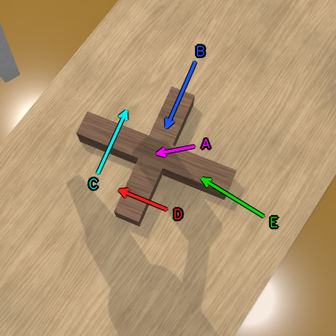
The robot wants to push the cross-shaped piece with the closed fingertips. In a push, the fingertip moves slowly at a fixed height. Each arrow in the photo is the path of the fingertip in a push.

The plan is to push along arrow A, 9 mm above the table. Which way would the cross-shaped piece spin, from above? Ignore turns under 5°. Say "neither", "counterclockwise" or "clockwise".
neither
